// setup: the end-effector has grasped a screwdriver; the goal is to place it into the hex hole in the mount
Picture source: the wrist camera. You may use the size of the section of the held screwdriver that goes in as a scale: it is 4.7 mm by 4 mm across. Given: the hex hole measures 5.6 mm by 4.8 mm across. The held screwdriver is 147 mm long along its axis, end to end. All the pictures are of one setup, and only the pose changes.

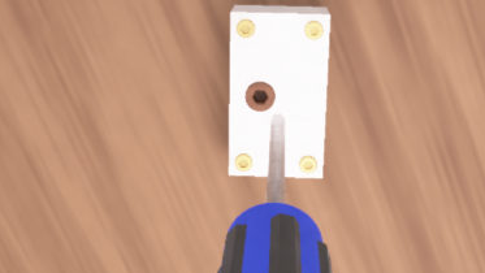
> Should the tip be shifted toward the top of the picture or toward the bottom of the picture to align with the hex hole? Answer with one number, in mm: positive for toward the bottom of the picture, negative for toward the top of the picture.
0.0

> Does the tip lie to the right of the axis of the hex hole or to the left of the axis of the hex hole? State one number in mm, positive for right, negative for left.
6.7

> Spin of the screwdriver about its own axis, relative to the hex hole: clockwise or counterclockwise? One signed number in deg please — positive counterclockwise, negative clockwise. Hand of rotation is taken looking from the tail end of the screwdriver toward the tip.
10.5

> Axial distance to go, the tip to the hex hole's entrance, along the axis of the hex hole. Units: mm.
Unclear from nearly end-on: roughly 6 to 32 mm. A side view would settle it.

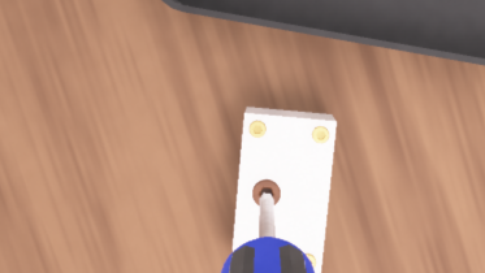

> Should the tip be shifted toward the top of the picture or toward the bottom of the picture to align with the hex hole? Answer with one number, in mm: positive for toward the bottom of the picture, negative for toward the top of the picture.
7.3

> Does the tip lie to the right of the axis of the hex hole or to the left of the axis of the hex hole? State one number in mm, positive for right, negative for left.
0.5

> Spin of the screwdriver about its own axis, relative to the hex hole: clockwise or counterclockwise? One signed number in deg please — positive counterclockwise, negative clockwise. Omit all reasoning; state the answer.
-0.9

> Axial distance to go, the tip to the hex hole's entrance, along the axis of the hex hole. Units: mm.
Unclear from nearly end-on: roughly 13 to 41 mm. A side view would settle it.

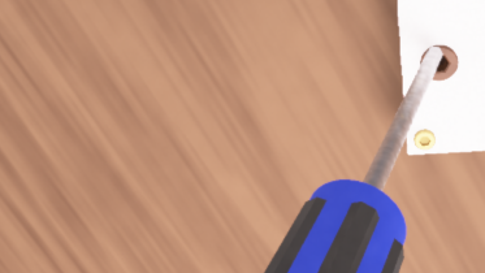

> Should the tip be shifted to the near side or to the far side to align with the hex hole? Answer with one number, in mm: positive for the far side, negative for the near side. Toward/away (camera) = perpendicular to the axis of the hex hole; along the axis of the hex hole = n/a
5.1

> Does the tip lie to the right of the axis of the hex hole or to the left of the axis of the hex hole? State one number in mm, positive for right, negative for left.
-0.5

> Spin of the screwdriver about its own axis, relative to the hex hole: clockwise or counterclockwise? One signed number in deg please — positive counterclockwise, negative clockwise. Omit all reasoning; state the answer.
-7.2

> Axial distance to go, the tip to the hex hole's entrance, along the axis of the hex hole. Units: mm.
3.1 mm

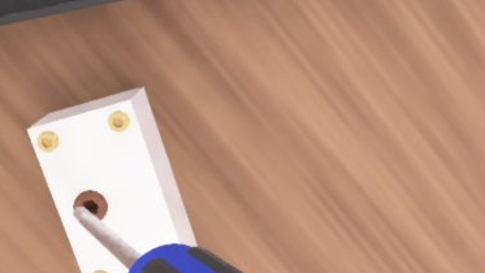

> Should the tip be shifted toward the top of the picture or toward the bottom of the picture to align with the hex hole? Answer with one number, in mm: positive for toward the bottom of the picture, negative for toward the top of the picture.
1.9

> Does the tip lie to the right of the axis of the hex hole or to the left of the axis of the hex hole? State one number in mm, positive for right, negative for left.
-0.7

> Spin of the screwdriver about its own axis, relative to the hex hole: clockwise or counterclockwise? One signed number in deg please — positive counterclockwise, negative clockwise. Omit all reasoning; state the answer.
-17.7

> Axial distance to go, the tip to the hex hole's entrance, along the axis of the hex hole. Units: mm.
8.8 mm

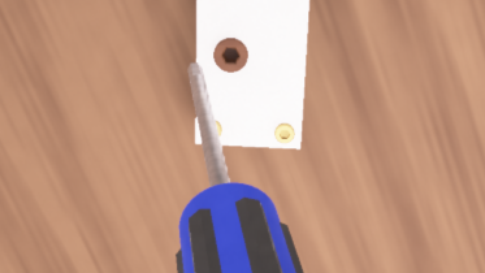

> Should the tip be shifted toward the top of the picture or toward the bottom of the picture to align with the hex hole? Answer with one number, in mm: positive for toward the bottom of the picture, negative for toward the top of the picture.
-2.6

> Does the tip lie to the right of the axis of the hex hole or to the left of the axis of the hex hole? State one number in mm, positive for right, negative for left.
-10.7

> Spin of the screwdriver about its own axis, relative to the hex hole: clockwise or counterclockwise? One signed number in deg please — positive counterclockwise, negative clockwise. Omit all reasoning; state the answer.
6.3

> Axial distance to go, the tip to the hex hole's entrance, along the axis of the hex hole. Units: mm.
Unclear from nearly end-on: roughly 0 to 10 mm. A side view would settle it.

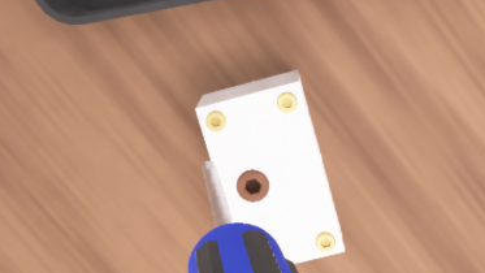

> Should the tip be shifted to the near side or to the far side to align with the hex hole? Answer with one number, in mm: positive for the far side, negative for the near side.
4.8

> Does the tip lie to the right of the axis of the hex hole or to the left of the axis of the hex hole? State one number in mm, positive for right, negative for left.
-15.5

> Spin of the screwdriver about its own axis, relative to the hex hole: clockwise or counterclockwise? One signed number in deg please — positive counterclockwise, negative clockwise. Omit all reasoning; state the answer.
-10.7

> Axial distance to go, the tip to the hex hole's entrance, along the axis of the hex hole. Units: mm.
2.9 mm
